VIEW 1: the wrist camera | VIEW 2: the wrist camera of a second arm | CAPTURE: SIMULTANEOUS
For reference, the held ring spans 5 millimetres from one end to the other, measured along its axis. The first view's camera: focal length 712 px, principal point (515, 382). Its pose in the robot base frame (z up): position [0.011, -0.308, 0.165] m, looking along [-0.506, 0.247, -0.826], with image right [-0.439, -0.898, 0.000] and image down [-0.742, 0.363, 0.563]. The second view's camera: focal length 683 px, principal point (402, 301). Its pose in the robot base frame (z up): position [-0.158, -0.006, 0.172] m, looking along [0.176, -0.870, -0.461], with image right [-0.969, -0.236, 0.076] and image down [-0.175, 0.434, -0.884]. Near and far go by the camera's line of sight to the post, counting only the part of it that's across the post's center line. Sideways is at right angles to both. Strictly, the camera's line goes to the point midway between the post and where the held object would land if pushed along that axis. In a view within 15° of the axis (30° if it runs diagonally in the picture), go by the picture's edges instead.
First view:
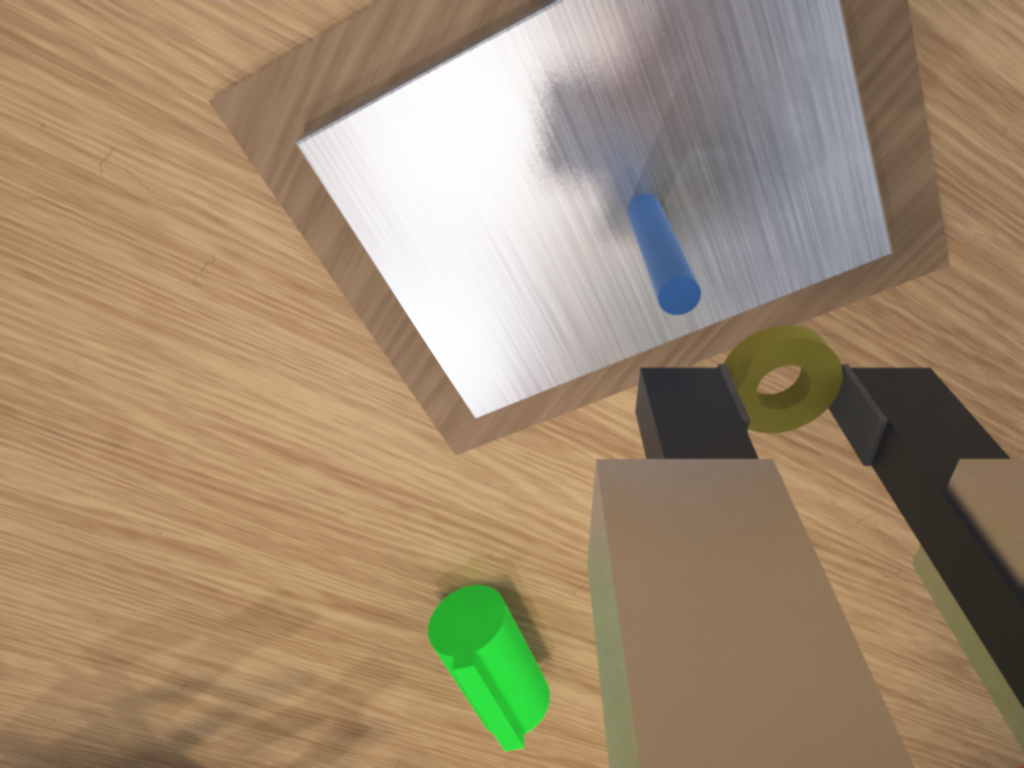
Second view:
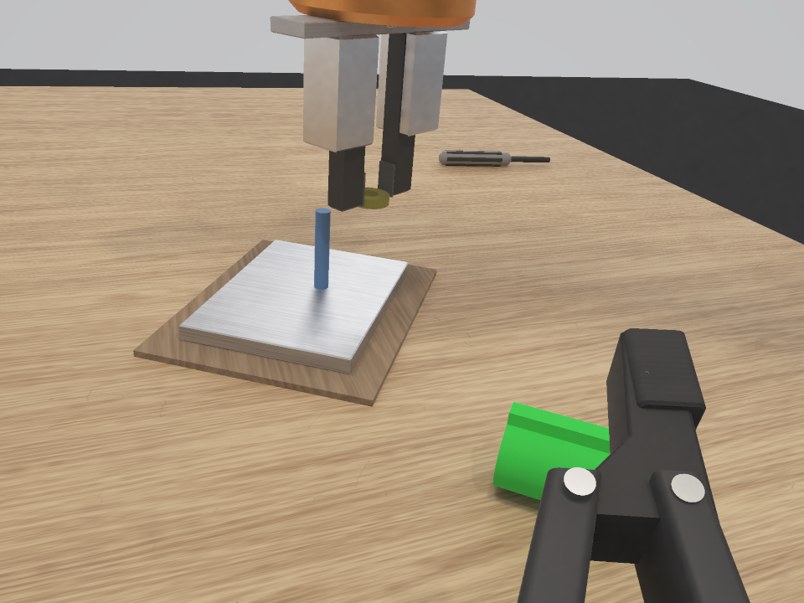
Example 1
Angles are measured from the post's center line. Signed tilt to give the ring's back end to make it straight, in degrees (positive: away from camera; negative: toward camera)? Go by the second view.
-2°
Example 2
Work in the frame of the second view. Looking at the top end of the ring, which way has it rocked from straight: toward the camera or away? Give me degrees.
Away from the camera, 2°
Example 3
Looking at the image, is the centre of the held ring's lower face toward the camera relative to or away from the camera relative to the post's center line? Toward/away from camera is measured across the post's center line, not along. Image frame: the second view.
Away
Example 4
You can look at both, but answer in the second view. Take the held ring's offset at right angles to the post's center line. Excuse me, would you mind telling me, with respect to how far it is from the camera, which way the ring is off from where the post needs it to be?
Too far from the camera
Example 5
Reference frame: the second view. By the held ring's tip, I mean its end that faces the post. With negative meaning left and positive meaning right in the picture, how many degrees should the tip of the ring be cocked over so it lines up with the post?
2°
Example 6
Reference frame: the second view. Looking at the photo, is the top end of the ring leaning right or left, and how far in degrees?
Right, 2°
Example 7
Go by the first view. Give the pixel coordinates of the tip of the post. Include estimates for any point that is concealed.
(679, 296)
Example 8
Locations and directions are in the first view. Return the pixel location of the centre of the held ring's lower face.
(774, 372)
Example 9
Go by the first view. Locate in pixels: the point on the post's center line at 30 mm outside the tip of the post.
(720, 395)
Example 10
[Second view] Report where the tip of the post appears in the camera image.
(323, 210)
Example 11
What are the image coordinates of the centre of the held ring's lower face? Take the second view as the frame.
(368, 202)
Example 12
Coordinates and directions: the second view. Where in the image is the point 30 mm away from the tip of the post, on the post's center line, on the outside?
(324, 150)
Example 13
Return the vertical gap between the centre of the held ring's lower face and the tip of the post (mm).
3.9 mm
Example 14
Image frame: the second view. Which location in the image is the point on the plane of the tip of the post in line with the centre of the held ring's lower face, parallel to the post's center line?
(368, 210)
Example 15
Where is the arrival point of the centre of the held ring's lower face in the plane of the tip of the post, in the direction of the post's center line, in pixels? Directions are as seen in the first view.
(768, 361)
